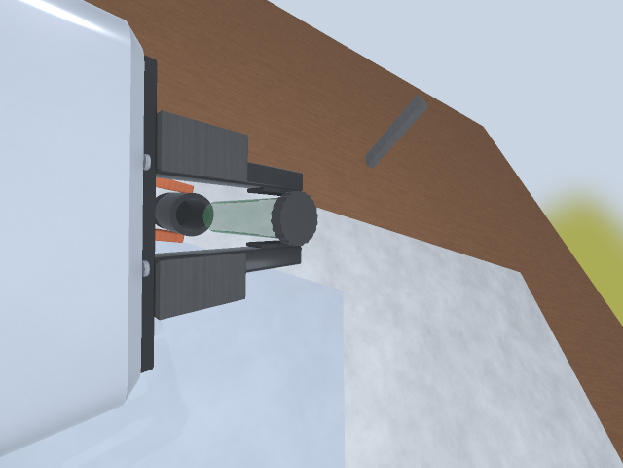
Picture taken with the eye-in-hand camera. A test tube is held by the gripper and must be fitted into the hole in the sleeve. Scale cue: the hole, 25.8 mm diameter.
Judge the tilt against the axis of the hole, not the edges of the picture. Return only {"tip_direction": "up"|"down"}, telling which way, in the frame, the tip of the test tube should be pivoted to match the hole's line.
{"tip_direction": "up"}
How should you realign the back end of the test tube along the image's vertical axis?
Tilt it down
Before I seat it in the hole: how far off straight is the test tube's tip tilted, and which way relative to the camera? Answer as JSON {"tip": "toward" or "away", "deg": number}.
{"tip": "toward", "deg": 3}
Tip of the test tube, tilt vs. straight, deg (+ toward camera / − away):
3°
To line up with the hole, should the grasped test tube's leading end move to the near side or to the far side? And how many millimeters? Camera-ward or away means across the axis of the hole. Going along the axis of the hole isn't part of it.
8.4 mm to the near side
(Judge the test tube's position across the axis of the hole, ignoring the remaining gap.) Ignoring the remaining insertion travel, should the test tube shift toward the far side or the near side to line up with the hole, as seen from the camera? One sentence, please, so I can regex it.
It should shift toward the near side.
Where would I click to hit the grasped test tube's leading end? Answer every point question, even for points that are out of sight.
(217, 216)
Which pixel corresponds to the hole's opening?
(193, 214)
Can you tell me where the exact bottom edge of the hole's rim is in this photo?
(190, 230)
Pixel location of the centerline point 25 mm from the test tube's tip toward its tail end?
(235, 217)
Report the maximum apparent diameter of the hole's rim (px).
33
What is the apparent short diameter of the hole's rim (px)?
32
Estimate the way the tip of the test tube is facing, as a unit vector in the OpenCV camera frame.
[-0.73, -0.02, 0.68]
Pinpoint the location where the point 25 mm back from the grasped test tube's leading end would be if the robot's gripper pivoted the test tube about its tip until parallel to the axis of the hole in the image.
(234, 219)
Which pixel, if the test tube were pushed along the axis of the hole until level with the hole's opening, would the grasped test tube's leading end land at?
(203, 214)
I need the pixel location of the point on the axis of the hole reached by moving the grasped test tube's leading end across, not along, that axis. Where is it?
(206, 216)
